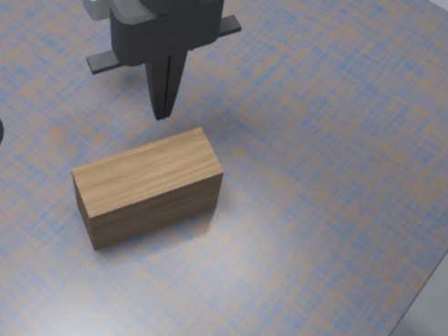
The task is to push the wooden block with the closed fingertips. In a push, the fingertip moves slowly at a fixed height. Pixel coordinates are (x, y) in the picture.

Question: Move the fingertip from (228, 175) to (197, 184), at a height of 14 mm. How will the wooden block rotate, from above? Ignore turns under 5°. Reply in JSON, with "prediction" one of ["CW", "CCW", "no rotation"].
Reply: {"prediction": "no rotation"}

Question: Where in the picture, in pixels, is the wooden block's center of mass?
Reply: (147, 189)

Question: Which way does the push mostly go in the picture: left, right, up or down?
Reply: left
